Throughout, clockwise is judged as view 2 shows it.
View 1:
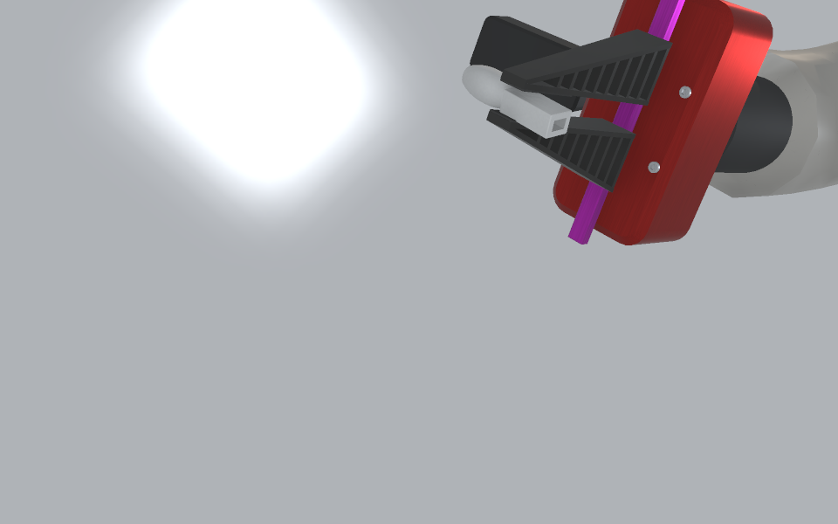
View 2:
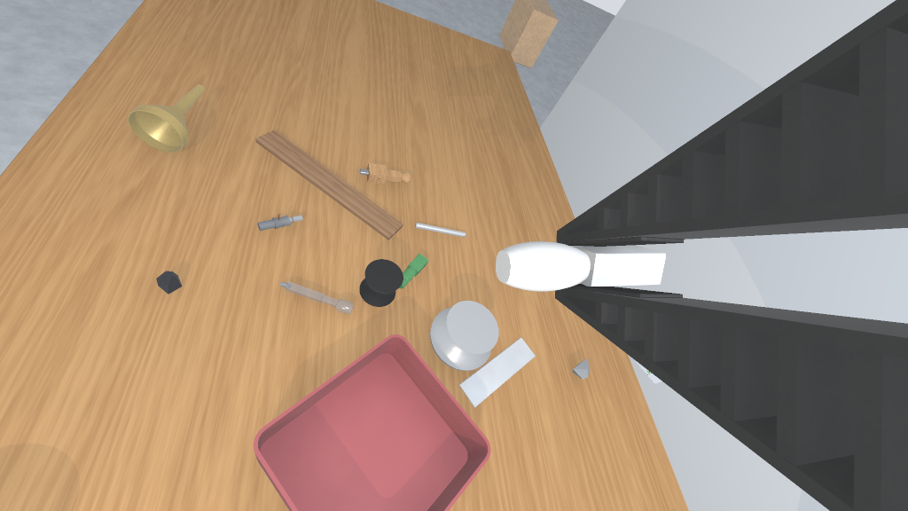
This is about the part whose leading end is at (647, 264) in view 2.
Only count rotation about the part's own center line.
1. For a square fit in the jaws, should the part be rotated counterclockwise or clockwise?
counterclockwise
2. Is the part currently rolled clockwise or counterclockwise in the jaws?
clockwise
